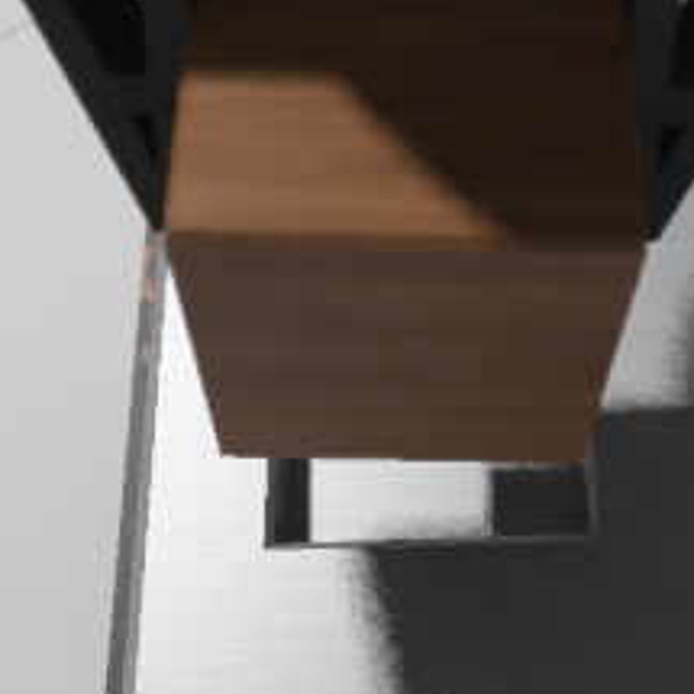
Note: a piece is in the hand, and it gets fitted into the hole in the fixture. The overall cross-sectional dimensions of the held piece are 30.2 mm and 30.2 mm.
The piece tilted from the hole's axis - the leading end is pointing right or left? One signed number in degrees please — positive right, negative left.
-6
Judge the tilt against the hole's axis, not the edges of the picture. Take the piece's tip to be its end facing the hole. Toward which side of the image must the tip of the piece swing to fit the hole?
Right
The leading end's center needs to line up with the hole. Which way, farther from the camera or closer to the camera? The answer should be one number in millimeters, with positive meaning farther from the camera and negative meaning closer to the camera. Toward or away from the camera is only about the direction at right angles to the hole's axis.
4
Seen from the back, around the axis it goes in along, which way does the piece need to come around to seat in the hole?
Counterclockwise
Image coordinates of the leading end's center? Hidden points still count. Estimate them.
(404, 297)
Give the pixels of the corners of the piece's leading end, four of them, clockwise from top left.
(254, 154), (558, 160), (571, 458), (230, 451)
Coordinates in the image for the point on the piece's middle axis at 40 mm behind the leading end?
(408, 54)
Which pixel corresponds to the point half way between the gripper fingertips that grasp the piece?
(405, 211)
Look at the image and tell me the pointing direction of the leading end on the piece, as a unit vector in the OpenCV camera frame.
[-0.01, 0.55, 0.84]
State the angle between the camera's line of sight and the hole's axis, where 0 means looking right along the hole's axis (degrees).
20 degrees
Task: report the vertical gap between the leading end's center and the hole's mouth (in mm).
33 mm
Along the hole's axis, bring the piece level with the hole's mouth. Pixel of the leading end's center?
(430, 416)
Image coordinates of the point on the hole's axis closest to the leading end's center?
(401, 259)
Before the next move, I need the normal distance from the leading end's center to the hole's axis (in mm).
4 mm
